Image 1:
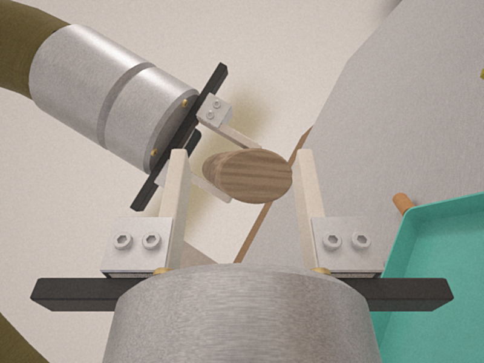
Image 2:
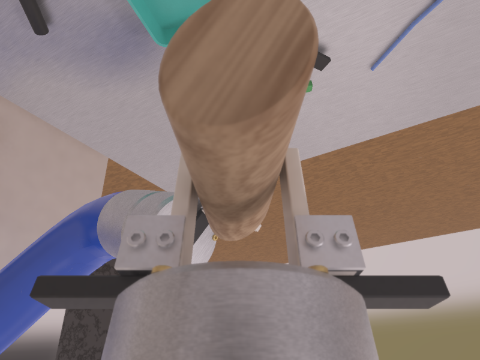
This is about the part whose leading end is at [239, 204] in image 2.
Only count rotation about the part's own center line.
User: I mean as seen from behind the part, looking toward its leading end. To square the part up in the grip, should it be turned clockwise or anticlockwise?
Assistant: Anticlockwise
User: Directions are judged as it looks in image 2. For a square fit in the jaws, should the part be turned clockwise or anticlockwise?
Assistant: Anticlockwise
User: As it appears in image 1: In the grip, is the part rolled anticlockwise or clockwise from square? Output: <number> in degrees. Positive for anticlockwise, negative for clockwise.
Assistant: +28
